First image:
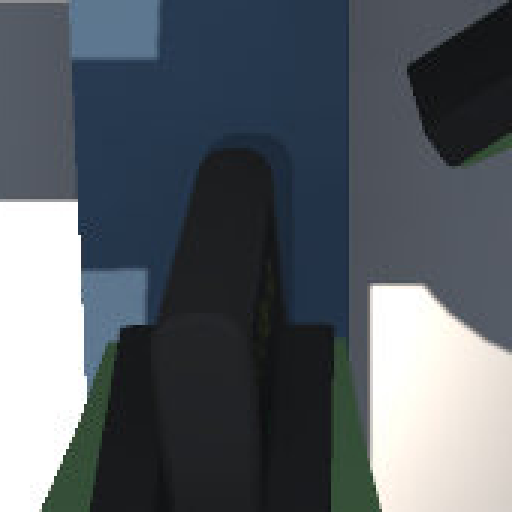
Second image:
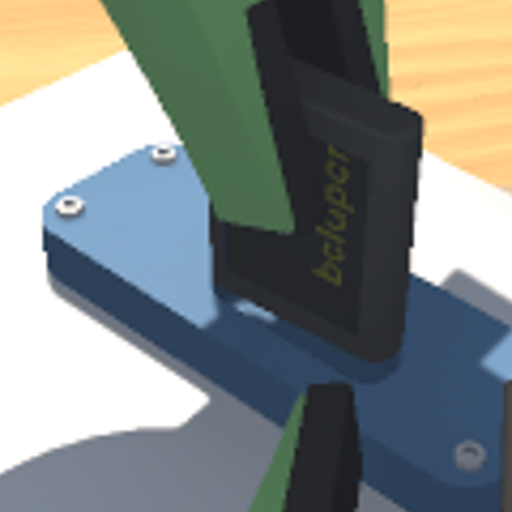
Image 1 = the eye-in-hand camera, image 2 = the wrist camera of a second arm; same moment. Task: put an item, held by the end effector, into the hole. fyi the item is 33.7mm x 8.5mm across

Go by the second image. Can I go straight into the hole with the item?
Not yet. Turn the item 5° clockwise, as seen from its tail end. Then guide it straight in.

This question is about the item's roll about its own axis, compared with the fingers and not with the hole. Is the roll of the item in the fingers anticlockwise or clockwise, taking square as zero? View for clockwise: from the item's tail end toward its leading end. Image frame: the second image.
anticlockwise
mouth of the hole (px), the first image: (249, 275)
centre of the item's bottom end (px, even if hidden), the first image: (246, 282)
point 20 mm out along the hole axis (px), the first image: (235, 360)
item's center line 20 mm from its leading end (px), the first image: (232, 368)
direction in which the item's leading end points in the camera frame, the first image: [-0.02, -0.23, 0.97]
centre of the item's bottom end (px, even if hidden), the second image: (305, 309)
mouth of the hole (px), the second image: (304, 318)
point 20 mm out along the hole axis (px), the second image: (308, 218)
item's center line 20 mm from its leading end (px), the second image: (309, 208)
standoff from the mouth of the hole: 1.7 mm
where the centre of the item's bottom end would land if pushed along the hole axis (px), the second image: (305, 317)
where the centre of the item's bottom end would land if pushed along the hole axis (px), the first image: (247, 276)
